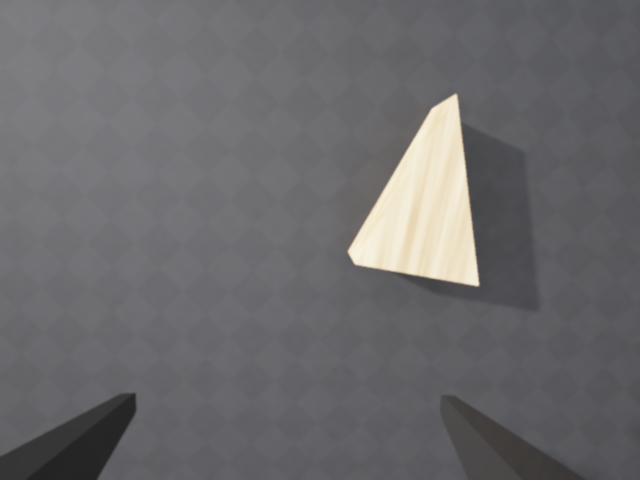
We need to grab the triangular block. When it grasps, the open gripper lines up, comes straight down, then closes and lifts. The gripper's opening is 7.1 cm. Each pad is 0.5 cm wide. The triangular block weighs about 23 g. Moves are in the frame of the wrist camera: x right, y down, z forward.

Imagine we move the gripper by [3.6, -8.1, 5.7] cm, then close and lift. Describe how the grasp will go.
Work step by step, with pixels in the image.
Open fingertips: [302, 122] and [494, 126]
Their height above the table: 1.4 cm
Way in: clear.
The fingers overlap it by 1.4 cm from their tips.
Width at the pads: 0.7 cm
Once gripped, the pads press on it about 20° from head-on.
Weight: about 23 g
Center of mass: [419, 214], 3.3 cm horizontally from the middle of where it's gripped
The pads can hold that.
Answer: It's held firmly, and lifts cleanly.

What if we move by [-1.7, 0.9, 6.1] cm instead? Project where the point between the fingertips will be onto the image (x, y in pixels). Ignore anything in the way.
[256, 364]

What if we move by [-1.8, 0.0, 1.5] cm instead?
[225, 381]

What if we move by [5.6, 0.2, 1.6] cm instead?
[499, 385]

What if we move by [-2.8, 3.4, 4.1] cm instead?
[212, 457]

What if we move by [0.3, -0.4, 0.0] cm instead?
[302, 387]

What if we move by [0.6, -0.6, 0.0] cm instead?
[313, 378]

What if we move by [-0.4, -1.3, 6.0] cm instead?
[289, 306]
